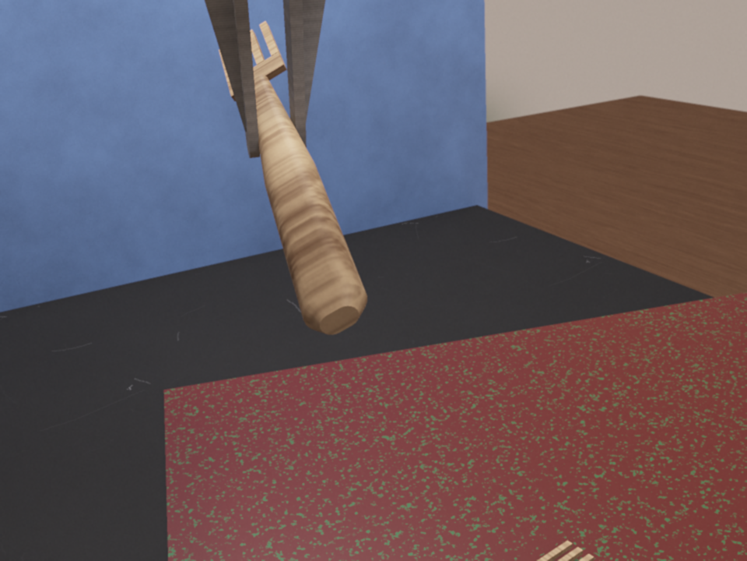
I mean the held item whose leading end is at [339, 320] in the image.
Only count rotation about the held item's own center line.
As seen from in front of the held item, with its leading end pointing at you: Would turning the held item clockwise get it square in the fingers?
yes
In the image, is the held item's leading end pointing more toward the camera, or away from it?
toward
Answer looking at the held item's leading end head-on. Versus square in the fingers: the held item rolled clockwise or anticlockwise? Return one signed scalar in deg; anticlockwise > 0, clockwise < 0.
+27.6
